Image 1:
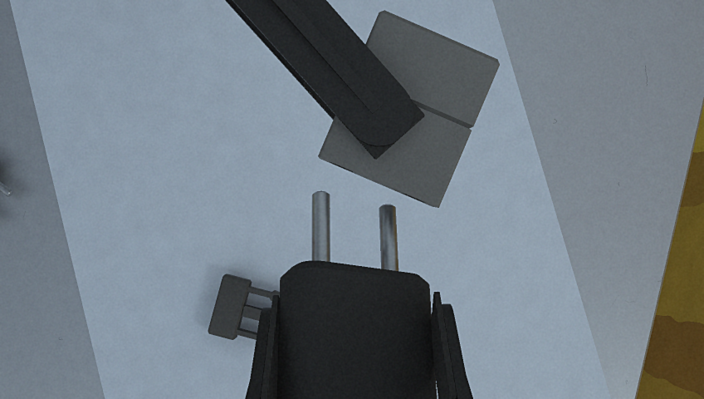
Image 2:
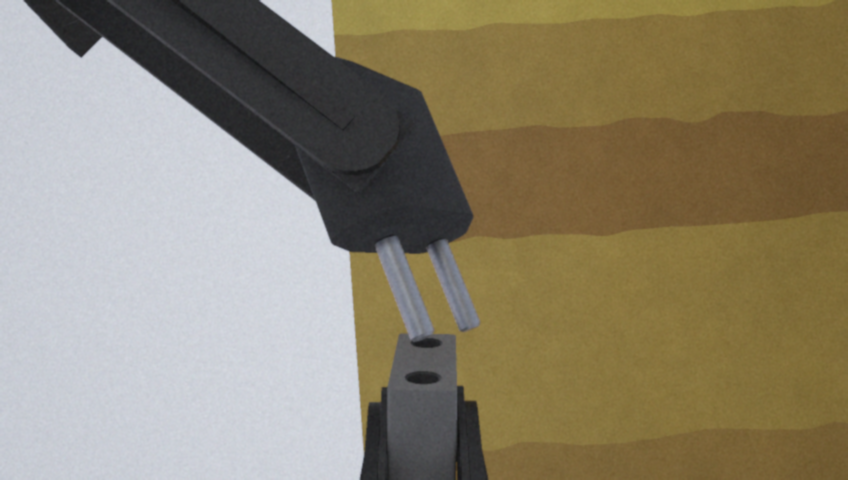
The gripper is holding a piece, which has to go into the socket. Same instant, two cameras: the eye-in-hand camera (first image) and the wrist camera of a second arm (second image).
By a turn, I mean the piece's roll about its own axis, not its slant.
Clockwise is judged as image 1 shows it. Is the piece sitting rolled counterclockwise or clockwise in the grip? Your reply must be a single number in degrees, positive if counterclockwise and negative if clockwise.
-30
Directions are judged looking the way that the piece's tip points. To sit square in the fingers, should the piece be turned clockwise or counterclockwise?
Counterclockwise
